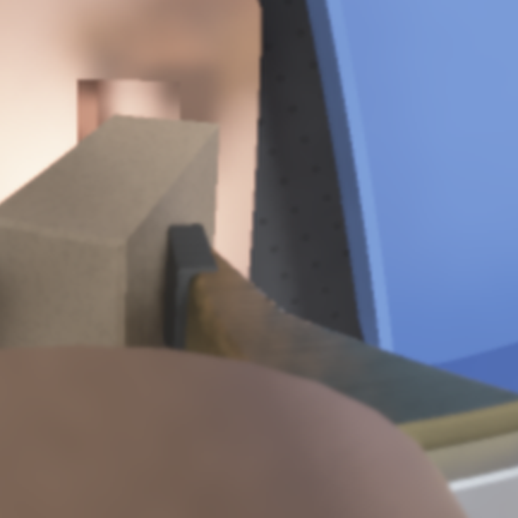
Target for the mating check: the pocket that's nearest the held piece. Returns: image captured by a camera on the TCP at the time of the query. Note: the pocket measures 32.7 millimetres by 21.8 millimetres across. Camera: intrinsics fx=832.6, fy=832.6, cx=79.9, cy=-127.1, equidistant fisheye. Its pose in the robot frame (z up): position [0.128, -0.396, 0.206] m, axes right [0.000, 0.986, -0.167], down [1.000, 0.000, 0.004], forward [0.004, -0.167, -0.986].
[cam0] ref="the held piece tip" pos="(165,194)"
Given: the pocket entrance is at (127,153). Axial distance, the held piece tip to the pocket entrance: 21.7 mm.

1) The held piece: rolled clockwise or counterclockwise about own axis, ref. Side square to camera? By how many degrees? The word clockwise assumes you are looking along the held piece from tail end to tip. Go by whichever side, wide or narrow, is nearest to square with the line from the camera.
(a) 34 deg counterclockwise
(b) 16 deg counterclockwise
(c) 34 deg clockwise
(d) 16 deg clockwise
a
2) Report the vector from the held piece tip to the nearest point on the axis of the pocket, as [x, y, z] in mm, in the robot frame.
[-0.3, -9.7, 0.0]
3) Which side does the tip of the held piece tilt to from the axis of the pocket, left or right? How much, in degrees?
12 deg right
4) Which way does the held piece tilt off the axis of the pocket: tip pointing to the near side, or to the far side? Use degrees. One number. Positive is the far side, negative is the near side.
-3
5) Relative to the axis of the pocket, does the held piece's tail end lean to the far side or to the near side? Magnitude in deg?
3 deg to the far side
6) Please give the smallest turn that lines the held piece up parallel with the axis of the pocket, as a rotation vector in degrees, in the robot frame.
[-13, 0, 0]
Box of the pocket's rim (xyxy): [76, 78, 180, 224]
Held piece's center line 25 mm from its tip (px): (120,249)
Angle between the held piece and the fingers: 22 deg
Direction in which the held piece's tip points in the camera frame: [0.38, -0.01, 0.93]
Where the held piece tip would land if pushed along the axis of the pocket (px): (173,156)
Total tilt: 13 deg
